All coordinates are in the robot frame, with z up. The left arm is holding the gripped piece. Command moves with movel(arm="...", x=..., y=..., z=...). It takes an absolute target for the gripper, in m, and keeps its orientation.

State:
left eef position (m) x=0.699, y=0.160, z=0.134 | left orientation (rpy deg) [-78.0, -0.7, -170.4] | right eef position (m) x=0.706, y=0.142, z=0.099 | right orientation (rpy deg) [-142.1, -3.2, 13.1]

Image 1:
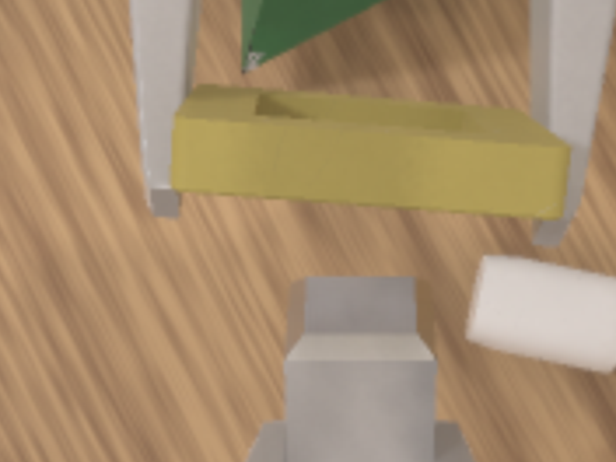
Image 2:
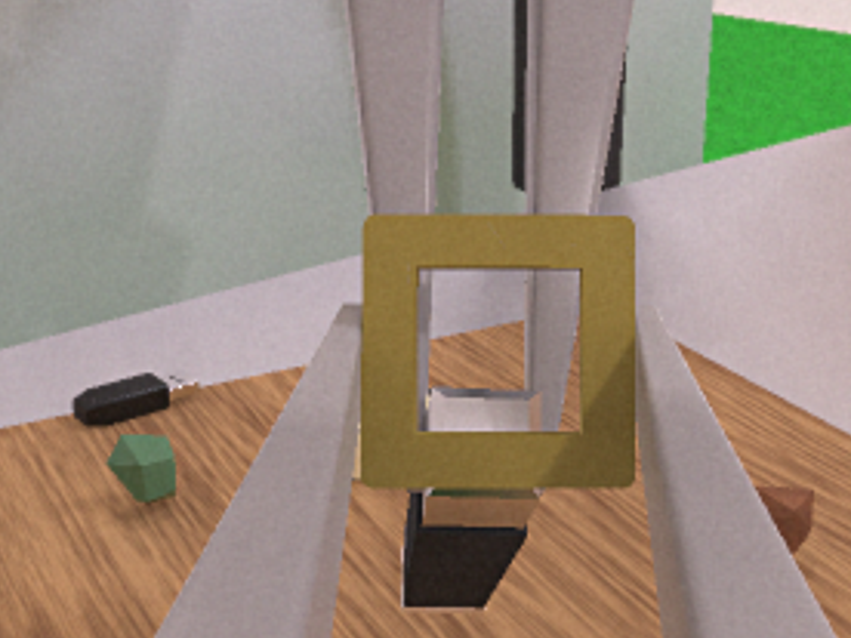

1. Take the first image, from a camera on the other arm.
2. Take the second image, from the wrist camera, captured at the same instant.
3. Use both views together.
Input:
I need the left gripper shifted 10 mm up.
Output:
movel(arm="left", x=0.699, y=0.160, z=0.144)
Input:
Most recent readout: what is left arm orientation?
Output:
[-78.0, -0.7, -170.4]
